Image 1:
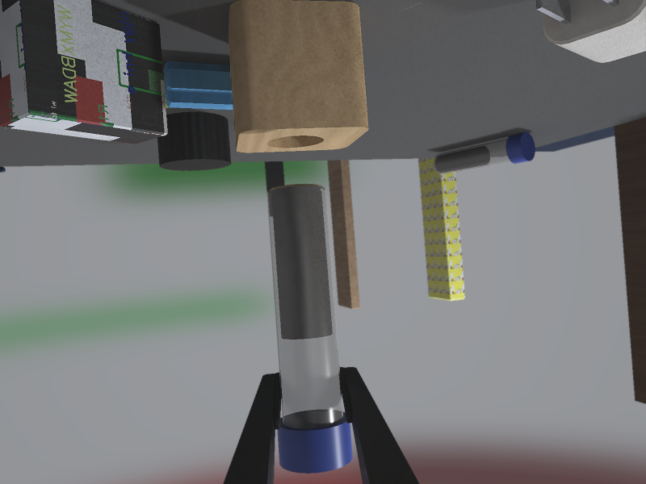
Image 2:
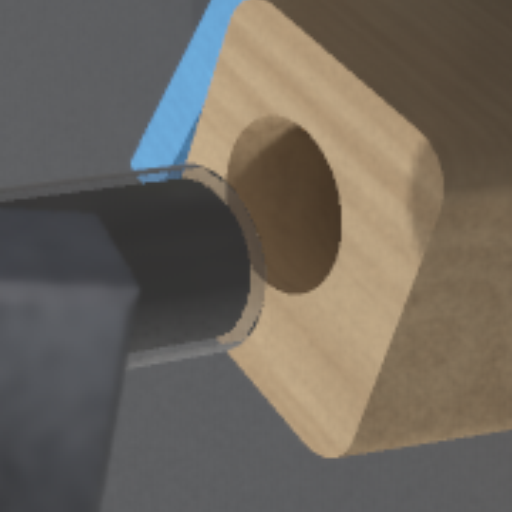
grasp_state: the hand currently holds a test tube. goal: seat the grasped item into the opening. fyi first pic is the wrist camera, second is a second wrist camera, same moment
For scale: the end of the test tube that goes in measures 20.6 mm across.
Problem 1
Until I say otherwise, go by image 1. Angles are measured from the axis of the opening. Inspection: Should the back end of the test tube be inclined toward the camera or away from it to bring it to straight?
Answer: The back end should be inclined 4° away from the camera.

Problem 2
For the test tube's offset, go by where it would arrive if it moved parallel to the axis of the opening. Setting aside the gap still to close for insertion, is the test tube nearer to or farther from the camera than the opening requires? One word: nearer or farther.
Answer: nearer

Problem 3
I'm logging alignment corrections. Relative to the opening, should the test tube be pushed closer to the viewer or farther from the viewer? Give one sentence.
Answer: It should be pushed farther from the viewer.

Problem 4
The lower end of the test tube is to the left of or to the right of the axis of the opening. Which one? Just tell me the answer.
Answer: Left

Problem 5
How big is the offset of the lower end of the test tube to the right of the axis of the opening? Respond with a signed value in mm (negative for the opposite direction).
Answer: -1

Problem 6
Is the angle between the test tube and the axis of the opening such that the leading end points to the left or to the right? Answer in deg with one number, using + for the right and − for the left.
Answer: 0
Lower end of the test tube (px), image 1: (296, 188)
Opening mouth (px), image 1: (295, 142)
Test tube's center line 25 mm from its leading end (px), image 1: (301, 260)
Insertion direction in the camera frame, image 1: [-0.08, -1.00, 0.00]
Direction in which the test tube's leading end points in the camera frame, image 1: [-0.08, -0.99, 0.07]
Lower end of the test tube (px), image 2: (207, 255)
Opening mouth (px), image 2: (281, 204)
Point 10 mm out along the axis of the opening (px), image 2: (212, 210)
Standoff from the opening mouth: 19 mm
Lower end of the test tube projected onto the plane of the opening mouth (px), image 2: (342, 241)
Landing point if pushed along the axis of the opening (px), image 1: (292, 136)
